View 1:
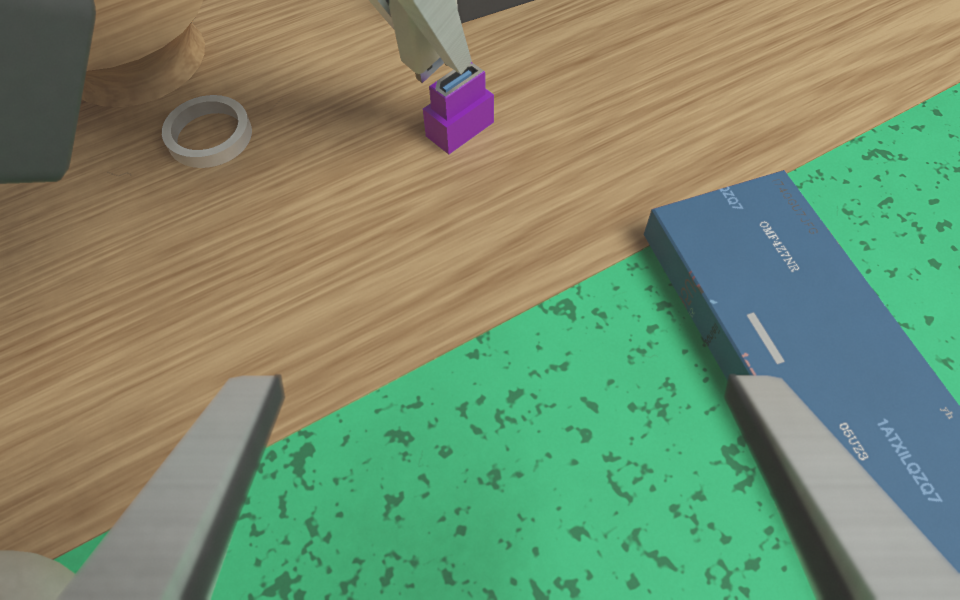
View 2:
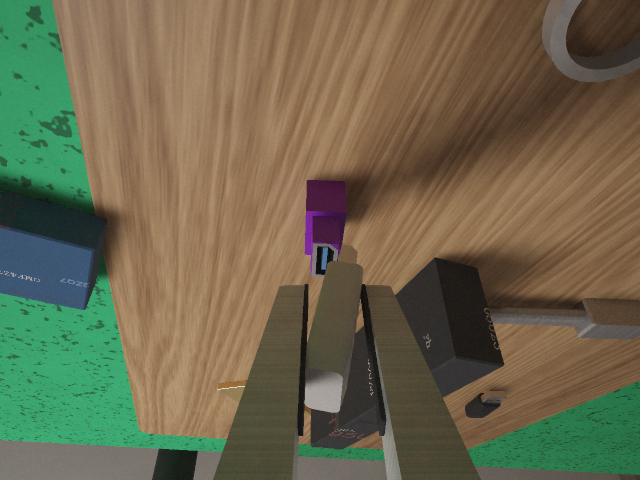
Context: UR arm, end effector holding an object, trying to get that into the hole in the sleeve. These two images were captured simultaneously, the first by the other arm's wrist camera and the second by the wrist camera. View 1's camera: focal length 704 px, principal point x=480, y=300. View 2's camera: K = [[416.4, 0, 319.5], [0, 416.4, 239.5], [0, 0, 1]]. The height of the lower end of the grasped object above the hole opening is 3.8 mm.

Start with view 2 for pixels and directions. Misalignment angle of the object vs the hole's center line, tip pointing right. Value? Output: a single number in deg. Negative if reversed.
+10
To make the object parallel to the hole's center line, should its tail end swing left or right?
Right
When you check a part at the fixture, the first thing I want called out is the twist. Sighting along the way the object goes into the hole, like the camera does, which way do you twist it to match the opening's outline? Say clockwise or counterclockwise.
clockwise
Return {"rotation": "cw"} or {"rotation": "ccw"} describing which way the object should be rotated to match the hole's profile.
{"rotation": "cw"}
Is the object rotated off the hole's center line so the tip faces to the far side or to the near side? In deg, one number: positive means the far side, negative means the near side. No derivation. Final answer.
+12
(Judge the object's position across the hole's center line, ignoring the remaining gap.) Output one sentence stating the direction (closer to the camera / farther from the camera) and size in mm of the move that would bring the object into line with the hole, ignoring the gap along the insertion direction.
Move it 3.8 mm farther from the camera.
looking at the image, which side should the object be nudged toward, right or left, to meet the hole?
left
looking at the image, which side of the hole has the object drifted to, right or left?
right
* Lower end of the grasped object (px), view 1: x=432, y=65
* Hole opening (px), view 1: x=457, y=78
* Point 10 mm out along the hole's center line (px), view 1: x=455, y=52
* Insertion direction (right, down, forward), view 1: [0.01, 0.51, 0.86]
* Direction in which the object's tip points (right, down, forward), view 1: [0.02, 0.25, 0.97]
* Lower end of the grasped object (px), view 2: x=348, y=263
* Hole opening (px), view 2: x=324, y=261
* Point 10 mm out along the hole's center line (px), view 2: x=324, y=290
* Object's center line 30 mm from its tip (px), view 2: x=330, y=352
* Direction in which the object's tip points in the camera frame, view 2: [0.19, -0.63, 0.75]
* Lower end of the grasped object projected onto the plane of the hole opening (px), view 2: x=348, y=252
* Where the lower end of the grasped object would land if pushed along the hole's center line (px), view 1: x=433, y=74
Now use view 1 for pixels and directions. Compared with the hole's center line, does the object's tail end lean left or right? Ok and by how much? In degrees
Left, 1°
